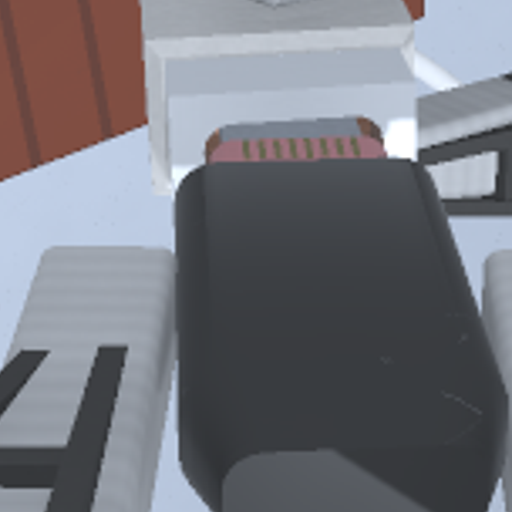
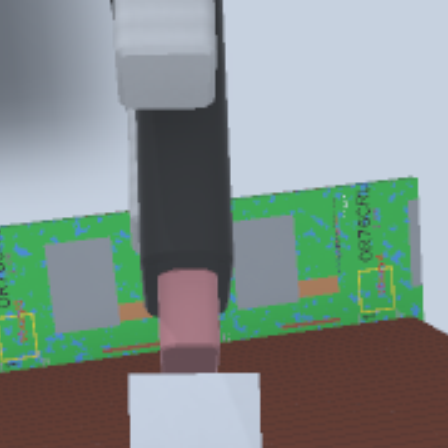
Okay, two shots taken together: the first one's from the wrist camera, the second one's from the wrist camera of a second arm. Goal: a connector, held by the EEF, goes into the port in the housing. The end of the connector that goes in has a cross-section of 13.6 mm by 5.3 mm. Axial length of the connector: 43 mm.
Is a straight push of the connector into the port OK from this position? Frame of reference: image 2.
Not yet. Tilt the connector's rear end 2° closer to the camera, pivoting on its tip. Then guide it straight in.

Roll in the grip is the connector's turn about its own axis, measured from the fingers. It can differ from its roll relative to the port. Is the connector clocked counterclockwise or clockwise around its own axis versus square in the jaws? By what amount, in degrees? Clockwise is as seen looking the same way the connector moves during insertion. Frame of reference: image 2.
0°
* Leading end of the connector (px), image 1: (298, 168)
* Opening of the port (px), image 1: (294, 154)
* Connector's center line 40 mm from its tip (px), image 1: (350, 464)
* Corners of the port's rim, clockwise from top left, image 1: (203, 125), (383, 114), (383, 181), (206, 193)
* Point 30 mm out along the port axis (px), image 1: (346, 341)
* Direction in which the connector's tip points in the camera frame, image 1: [-0.08, -0.39, 0.92]
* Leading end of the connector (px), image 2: (189, 365)
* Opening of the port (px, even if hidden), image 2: (190, 395)
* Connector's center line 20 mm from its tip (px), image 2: (182, 156)
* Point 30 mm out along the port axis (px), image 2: (183, 79)
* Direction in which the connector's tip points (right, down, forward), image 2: [0.04, 0.98, -0.17]
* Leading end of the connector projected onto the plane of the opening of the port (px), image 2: (190, 395)
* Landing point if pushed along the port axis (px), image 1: (294, 154)
